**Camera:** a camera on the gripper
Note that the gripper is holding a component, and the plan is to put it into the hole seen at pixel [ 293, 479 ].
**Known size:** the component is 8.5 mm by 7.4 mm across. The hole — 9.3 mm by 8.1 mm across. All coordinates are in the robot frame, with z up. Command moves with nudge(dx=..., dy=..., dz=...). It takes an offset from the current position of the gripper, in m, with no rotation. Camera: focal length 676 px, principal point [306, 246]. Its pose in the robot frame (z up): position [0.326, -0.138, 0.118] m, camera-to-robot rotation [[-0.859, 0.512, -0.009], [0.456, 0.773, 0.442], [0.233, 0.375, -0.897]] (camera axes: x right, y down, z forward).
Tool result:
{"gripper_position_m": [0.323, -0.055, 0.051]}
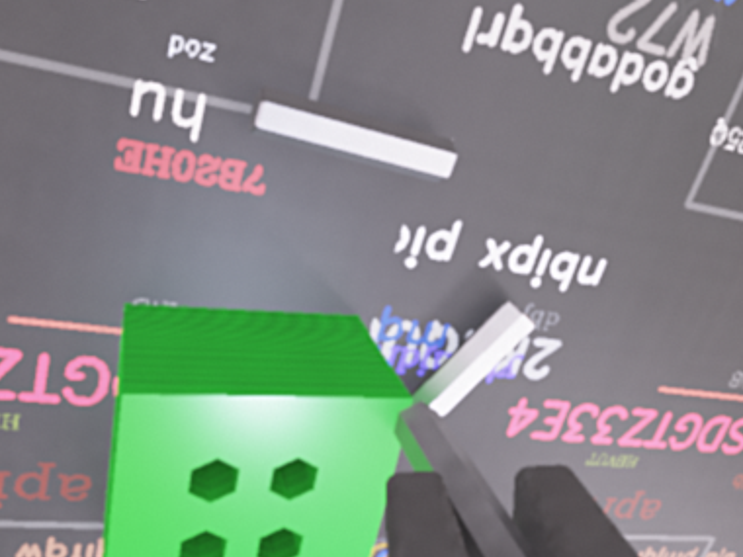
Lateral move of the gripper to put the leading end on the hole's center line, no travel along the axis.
nudge(dx=0.023, dy=-0.002, dz=0.000)
